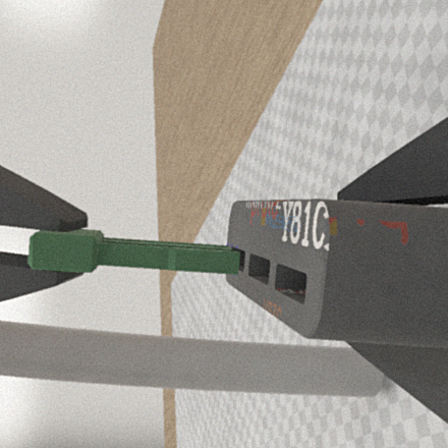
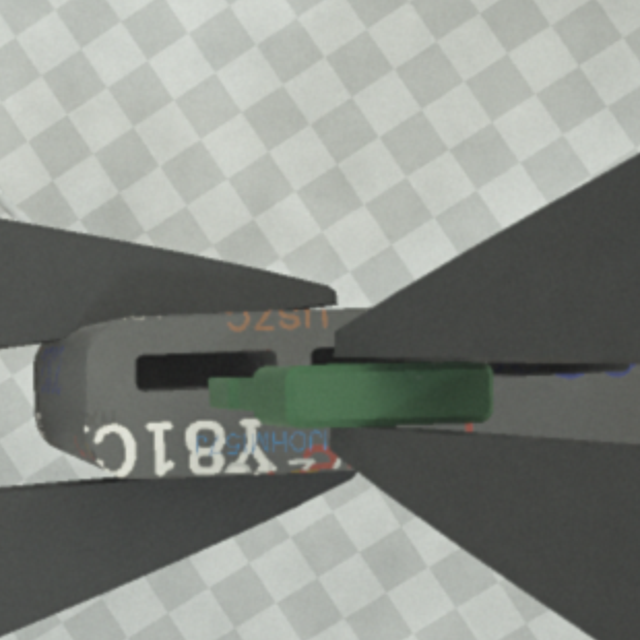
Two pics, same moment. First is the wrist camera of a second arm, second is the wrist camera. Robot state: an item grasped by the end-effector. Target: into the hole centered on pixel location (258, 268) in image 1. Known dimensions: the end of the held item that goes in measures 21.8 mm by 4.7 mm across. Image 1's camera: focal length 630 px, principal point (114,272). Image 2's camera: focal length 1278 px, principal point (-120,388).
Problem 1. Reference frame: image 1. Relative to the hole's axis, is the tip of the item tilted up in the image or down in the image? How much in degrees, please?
0°
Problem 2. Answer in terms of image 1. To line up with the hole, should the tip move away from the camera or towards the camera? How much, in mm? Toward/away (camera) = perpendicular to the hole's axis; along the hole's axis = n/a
away, 21.8 mm
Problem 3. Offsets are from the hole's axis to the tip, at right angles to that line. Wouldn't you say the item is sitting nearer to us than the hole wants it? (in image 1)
Yes
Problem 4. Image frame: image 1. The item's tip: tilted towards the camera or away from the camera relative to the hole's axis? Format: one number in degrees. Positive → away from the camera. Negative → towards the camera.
-2
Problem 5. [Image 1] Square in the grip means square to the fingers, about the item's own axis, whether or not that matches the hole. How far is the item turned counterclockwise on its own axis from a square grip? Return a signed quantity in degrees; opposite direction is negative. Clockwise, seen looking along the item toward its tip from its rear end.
4
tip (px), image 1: (232,259)
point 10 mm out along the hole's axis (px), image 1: (219,265)
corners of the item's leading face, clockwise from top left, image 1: (227,245), (240,252), (238,275), (225,264)
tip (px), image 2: (271,391)
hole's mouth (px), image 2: (382,363)
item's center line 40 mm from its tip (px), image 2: (382,394)
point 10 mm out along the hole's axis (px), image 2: (407,362)
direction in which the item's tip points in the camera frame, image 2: [-0.04, -0.01, 1.00]
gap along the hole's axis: 11.0 mm
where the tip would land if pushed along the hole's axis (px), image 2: (251,390)
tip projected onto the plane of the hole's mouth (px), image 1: (281,262)
